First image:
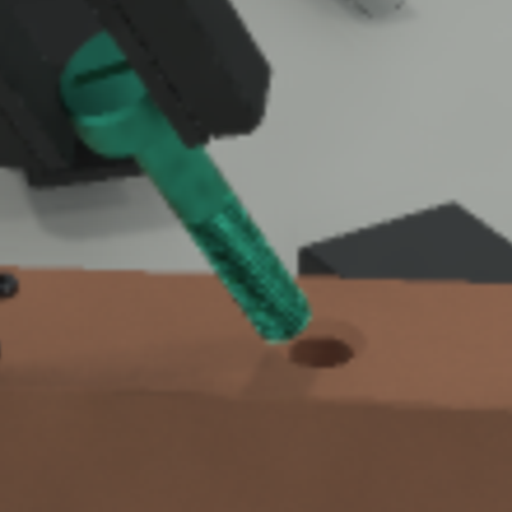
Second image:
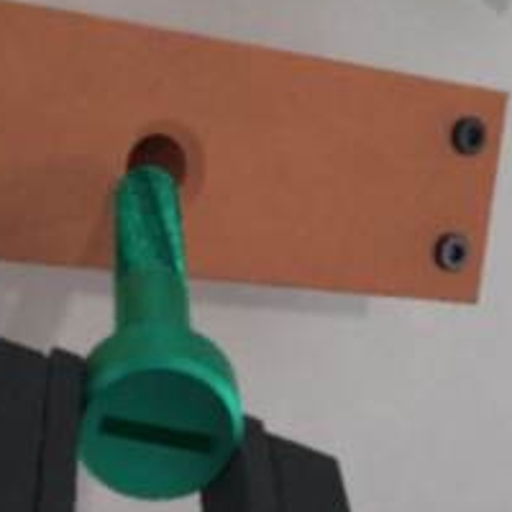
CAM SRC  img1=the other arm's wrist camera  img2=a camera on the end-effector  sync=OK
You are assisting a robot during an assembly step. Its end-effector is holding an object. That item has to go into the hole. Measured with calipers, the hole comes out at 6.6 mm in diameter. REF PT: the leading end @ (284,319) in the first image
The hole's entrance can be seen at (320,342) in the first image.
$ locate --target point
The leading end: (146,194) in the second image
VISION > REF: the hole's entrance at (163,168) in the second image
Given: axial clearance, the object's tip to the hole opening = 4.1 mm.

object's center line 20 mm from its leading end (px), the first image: (203,202)
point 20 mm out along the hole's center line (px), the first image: (324,168)
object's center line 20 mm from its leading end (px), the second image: (151,295)
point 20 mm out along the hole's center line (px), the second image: (276,186)
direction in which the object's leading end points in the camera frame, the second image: [-0.01, -0.40, 0.91]
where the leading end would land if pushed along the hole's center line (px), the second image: (126,190)
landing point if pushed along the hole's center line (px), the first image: (284,354)

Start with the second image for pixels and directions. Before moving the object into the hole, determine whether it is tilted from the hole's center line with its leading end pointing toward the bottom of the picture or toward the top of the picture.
up

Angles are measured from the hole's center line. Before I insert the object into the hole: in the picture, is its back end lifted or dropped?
Dropped

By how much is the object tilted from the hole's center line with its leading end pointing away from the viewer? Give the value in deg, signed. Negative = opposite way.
22

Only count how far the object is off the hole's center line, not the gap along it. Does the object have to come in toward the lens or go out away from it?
out

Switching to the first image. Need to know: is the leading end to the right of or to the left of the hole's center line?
left

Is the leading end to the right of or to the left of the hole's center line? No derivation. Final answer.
left
